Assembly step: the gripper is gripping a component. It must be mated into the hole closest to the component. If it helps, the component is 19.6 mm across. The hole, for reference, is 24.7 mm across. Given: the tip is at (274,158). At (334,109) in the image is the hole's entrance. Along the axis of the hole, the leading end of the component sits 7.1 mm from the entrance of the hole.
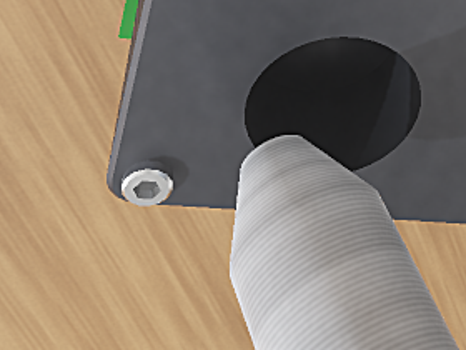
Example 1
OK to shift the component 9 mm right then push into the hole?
No. Tilt the component's back end 17° left and 14° to the near side, pivoting on its tip. Then make that move, and slide it straight in.

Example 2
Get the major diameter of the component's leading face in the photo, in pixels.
72 px

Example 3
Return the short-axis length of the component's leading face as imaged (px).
36 px

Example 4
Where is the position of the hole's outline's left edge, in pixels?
(244,122)

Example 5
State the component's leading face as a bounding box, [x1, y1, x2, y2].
[240, 134, 306, 181]

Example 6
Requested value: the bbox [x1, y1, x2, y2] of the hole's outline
[244, 37, 420, 175]

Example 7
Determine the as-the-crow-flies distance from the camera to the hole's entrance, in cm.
12.5 cm

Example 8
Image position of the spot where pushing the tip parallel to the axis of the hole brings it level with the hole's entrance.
(272,120)

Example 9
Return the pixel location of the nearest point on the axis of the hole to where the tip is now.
(340,146)

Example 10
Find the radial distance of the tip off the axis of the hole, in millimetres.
9 mm
